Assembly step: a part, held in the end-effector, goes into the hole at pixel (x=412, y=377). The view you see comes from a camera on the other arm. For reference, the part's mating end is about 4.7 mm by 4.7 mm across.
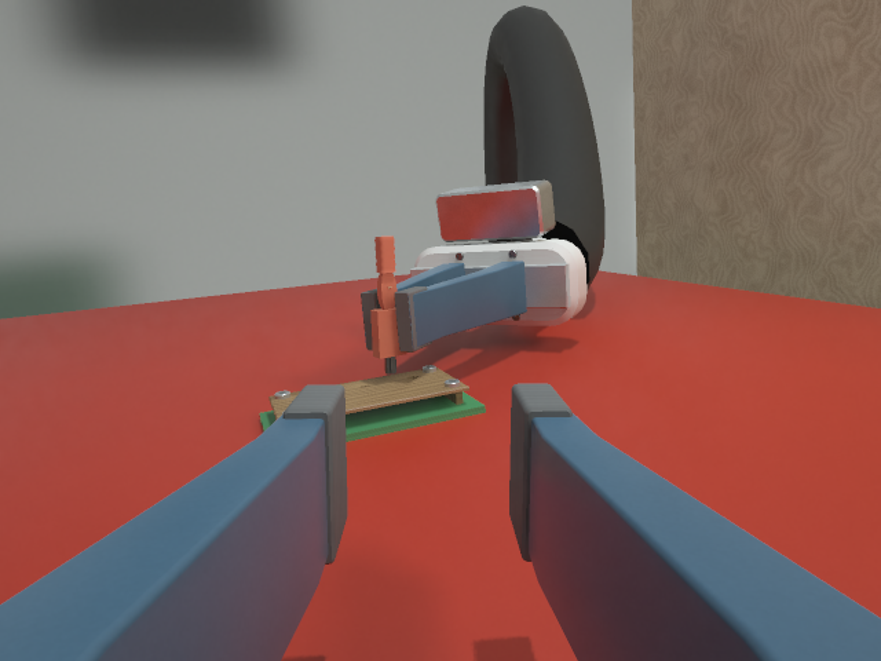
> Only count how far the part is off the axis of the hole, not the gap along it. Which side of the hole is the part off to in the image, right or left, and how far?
Left, 10 mm
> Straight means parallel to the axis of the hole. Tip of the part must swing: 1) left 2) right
2
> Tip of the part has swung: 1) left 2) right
1
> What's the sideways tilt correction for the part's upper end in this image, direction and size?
Left, 2.9°
